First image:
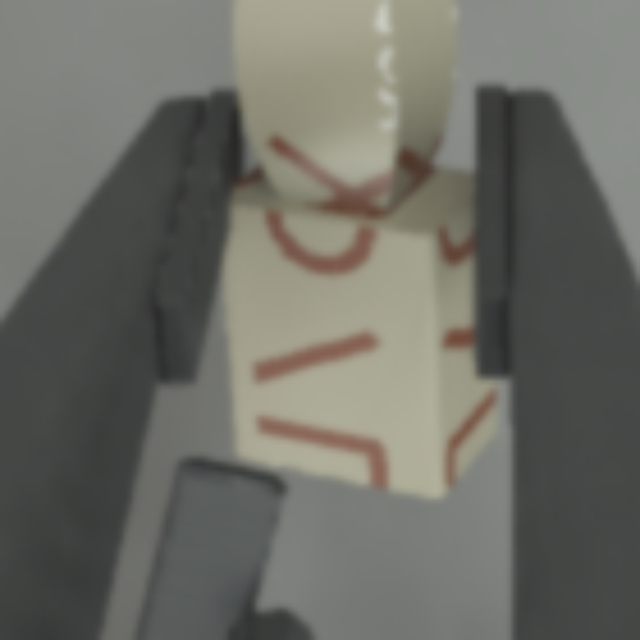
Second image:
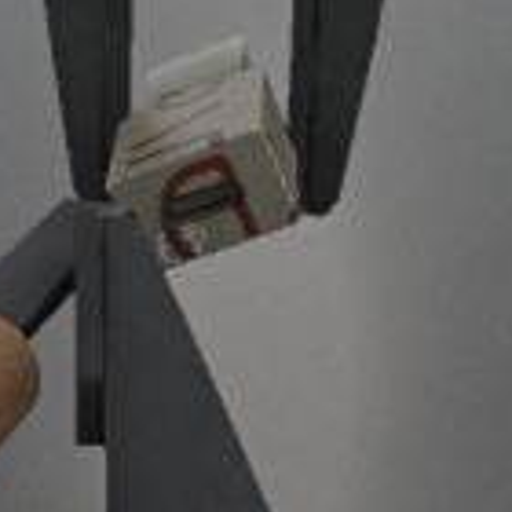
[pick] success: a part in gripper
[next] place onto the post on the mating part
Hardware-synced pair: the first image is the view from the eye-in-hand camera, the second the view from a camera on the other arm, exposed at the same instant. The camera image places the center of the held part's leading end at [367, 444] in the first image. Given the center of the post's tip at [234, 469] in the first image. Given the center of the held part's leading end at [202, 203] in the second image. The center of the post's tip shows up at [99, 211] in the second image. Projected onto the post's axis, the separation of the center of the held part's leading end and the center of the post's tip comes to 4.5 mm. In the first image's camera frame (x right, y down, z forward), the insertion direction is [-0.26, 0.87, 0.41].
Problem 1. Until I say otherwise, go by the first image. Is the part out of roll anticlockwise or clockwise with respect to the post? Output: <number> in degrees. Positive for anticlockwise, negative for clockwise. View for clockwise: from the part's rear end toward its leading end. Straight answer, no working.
-23
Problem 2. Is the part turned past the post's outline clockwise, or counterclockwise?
clockwise
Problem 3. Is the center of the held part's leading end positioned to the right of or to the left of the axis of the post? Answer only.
right
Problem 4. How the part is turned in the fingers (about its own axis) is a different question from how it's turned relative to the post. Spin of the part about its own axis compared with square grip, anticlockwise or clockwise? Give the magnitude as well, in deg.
clockwise, 23°
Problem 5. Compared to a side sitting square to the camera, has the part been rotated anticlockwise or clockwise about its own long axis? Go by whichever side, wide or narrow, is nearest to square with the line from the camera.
clockwise
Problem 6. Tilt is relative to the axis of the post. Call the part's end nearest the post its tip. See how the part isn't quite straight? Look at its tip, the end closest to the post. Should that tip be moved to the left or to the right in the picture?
Left
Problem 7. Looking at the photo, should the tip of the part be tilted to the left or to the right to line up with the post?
To the left.
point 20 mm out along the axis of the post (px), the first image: [299, 218]
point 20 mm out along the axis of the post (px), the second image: [169, 140]
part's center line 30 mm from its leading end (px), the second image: [209, 103]
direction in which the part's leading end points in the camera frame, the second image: [-0.09, 0.37, -0.92]
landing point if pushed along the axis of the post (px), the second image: [186, 221]
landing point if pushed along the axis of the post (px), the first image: [352, 498]
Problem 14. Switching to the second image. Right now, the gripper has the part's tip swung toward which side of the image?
Right
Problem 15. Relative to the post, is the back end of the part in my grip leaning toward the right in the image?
No
